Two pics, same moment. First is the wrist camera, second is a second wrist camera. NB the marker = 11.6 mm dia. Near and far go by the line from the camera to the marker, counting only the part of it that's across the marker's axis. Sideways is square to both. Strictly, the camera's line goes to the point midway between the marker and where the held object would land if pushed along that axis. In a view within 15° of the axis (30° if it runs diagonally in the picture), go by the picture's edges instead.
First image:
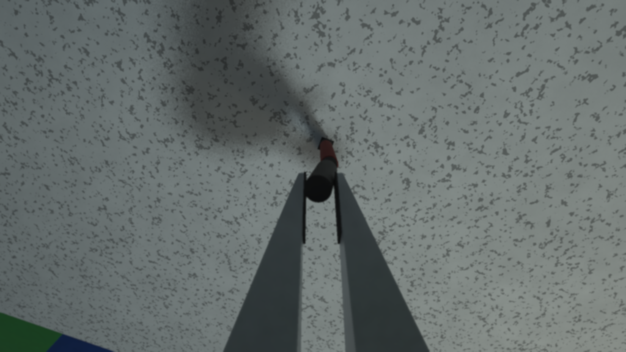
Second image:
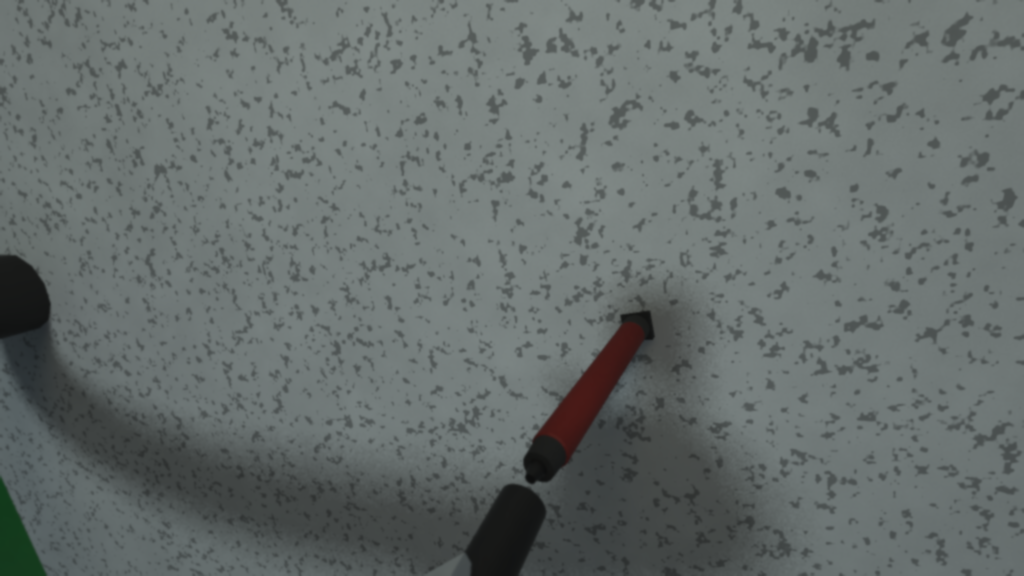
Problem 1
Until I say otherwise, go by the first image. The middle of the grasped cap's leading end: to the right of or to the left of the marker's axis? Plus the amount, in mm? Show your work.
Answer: Leading end at [326, 170], marker at [330, 168]
Gap along the axis ≈ 6.6 mm
Pushed straight on, it lands at [326, 168]
Its miss has a component of 3.9 px to the left
Scale that way ≈ 1.48 px/mm
Offset = 3.9 / 1.48 = 2.6 mm
Final answer: 2.6 mm left
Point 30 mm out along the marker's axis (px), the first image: [332, 179]
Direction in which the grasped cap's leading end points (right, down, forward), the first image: [0.14, -0.22, 0.97]
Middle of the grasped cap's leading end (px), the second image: [523, 502]
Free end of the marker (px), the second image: [529, 479]
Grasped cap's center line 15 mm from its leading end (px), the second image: [498, 549]
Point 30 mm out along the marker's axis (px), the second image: [473, 560]
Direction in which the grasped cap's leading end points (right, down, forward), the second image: [0.43, -0.40, 0.81]
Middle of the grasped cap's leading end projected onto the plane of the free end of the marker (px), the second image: [533, 487]
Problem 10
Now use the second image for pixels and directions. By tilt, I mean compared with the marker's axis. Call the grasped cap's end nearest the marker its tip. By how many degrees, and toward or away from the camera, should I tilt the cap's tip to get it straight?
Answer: 4 degrees, away from the camera.
